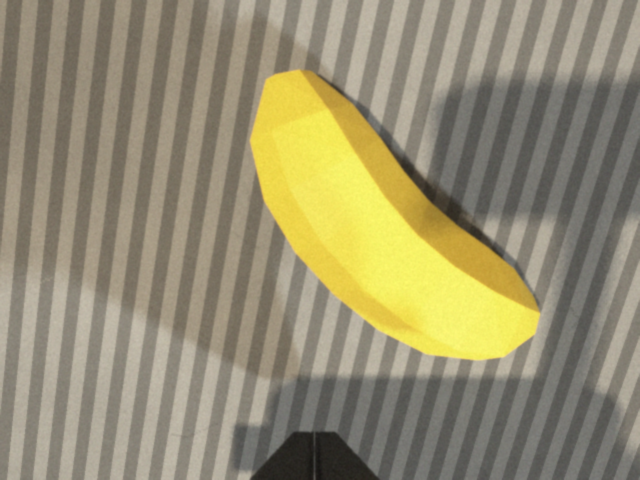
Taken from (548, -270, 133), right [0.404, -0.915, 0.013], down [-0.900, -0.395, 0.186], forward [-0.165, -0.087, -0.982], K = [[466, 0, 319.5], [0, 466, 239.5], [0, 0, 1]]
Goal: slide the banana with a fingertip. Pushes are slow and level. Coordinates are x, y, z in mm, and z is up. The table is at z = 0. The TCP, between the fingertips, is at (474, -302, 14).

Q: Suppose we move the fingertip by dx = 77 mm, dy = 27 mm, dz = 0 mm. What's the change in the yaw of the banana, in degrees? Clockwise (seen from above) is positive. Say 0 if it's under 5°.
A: 34

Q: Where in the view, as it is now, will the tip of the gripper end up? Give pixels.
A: (337, 148)

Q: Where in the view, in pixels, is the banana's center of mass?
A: (388, 239)
